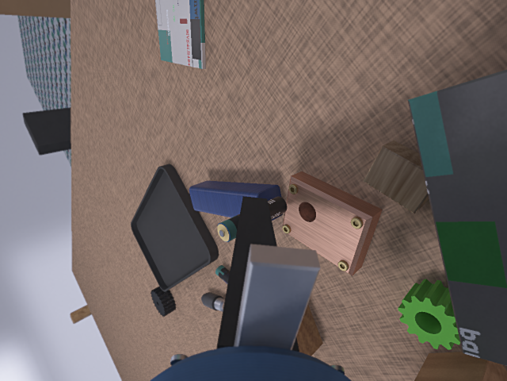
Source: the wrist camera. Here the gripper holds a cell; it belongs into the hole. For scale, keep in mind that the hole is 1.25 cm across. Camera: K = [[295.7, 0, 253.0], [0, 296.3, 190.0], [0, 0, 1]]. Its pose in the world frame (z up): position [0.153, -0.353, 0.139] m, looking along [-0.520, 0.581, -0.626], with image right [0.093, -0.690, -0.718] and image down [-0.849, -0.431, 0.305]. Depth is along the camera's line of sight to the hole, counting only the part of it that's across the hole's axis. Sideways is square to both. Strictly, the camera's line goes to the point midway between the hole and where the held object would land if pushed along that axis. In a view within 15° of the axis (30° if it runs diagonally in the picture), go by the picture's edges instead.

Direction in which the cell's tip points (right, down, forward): [0.72, -0.29, 0.63]
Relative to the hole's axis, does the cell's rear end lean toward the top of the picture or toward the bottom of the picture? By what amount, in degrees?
Up, 1°
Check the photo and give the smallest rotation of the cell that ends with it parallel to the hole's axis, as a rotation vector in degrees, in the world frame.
[0, -1, 0]
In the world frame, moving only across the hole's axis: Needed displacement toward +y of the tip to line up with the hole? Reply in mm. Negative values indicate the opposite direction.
-14.9
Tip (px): (280, 204)
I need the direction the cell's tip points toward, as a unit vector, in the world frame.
[-0.01, 0.00, -1.00]
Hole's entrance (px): (307, 212)
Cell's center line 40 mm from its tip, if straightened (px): (229, 230)
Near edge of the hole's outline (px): (314, 208)
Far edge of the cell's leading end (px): (275, 207)
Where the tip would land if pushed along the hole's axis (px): (287, 201)
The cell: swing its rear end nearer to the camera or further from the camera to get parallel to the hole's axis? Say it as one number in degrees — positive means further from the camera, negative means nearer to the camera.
0
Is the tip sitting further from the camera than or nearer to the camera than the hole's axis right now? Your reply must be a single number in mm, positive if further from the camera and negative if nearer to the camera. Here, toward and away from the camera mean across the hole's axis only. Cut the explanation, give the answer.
+9.9
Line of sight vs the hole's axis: 44°
